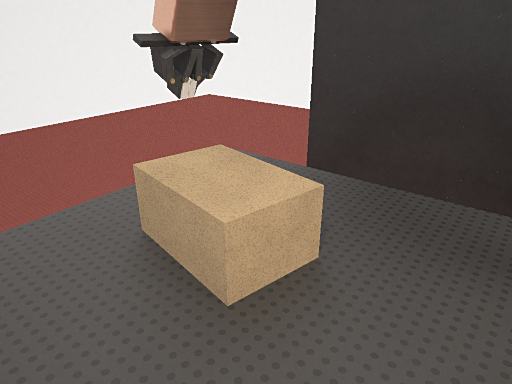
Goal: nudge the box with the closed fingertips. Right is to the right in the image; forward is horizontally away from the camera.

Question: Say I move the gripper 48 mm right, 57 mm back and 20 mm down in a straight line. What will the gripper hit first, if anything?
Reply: Nothing
